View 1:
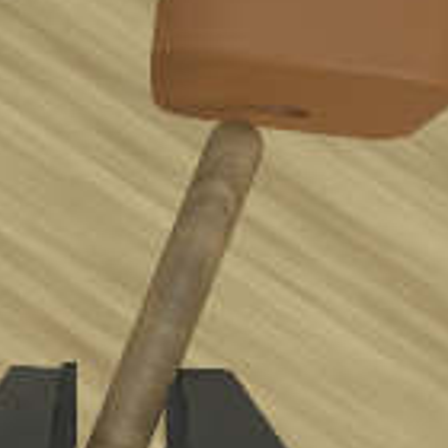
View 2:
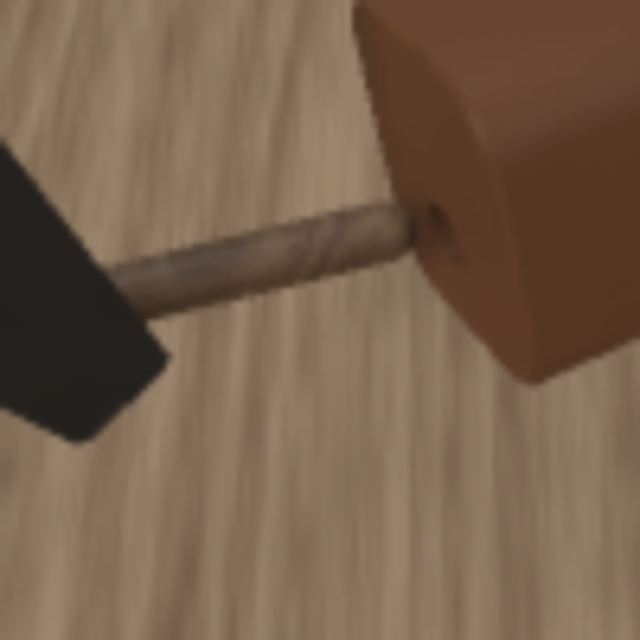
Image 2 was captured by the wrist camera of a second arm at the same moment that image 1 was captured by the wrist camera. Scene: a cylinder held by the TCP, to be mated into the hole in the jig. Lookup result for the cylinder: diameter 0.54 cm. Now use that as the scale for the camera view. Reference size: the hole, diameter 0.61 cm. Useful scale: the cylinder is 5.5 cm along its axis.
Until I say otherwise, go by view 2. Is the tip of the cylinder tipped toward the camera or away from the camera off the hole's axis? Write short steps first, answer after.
If it were straight, the cylinder would be seen about 75° from end-on
It's seen about 87° from end-on
Its back end leans 87 - 75 = 12° away from the camera, so its tip points toward the camera
So: toward
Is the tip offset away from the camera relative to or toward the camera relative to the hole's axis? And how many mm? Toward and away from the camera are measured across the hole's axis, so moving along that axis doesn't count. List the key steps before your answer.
View 2: tip at (415, 223), hole at (446, 235)
View 1: tip at (245, 121), hole at (278, 110)
Let g be the gap along the axis, d the offset away from view 2's camera, and s the offset downward in view 2
s ≈ -1.9 mm
In view 2 it looks 2.0 mm out along the axis: 0.97 g + 0.26 d = 2.0
In view 1 it looks -3.0 mm across the axis (right is positive): -0.82 d + 0.57 s = -3.0
Solving: g = 1.4 mm, d = 2.3 mm
So: 2.3 mm away
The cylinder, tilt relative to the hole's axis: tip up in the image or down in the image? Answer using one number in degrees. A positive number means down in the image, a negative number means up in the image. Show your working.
Tip at (415, 223)
20 mm back along its center line: (180, 281)
If it were straight, that would be at (197, 314)
The difference has a component of 38.0 px up in the image
At about 12.09 px/mm, that's 38.0 / 12.09 = 3.1 mm
Its back end leans asin(3.1 / 20) = 9° that way, so its tip points down in the image
So: 9
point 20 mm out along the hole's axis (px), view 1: (254, 320)
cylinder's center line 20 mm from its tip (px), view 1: (168, 318)
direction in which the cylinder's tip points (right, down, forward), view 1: [0.37, -0.92, 0.10]
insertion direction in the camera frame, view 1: [0.12, -0.99, 0.11]
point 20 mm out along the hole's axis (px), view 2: (228, 326)
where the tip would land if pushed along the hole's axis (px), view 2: (430, 217)
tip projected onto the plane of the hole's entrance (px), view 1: (247, 107)
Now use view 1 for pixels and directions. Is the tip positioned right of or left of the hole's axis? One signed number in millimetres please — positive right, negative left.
-3.0
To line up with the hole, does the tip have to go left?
no
